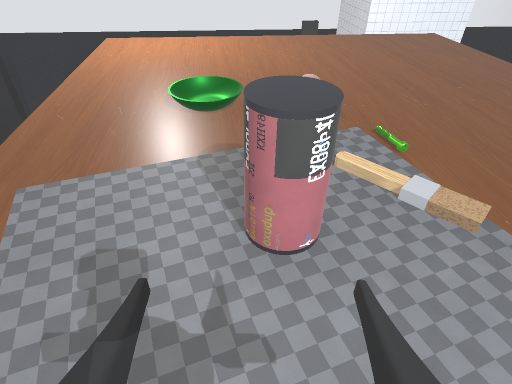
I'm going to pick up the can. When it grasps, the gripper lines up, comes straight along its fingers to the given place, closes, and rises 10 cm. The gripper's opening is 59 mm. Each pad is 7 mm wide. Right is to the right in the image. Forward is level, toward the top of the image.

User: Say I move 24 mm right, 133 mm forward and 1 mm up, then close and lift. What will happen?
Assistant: It slips out as the fingers close.

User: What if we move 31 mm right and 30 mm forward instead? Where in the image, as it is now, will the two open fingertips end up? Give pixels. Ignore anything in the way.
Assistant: [257, 215] and [421, 216]

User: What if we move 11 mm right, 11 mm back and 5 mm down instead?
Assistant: [184, 333] and [404, 334]
